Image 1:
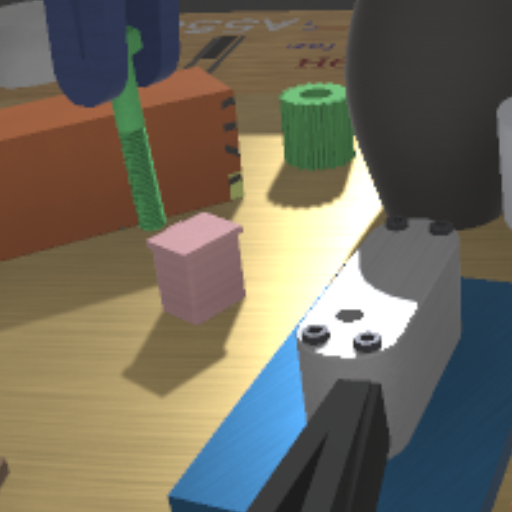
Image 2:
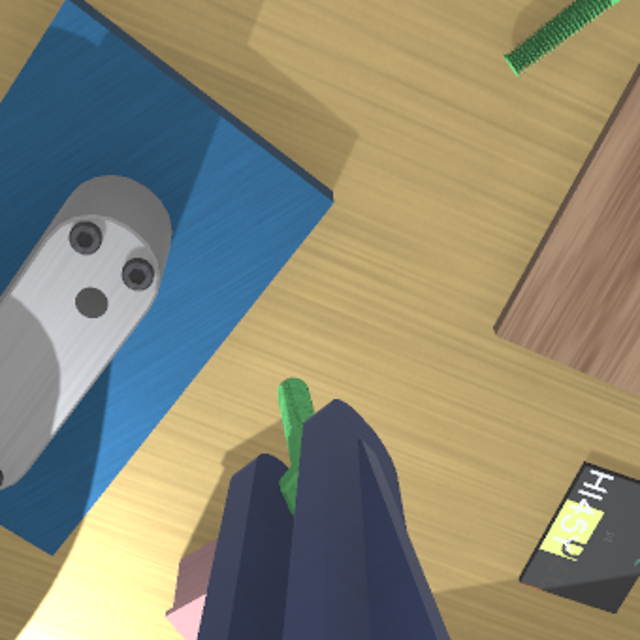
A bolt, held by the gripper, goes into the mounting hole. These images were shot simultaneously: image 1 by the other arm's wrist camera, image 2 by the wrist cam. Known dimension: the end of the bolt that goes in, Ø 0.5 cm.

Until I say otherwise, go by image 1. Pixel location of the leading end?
(153, 224)
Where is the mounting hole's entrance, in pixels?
(349, 315)
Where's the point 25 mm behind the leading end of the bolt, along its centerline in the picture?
(124, 96)
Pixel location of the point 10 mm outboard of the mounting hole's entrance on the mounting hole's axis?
(345, 269)
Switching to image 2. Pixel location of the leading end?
(292, 391)
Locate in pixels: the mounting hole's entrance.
(91, 302)
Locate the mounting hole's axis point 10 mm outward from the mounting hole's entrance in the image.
(82, 325)
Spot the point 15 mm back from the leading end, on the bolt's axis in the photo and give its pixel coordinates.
(301, 429)
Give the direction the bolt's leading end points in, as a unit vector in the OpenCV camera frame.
[-0.08, -0.42, 0.90]
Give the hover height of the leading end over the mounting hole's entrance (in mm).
23.2 mm
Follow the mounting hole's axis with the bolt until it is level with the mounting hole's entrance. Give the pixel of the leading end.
(292, 334)
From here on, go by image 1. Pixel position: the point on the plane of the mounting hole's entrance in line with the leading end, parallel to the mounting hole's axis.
(171, 335)
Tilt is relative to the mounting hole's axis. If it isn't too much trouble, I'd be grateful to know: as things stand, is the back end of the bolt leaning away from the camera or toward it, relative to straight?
Toward
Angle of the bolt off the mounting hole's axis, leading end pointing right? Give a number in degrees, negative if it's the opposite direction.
4
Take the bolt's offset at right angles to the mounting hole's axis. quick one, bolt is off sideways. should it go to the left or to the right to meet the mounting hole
to the right
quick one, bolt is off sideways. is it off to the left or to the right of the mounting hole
to the left
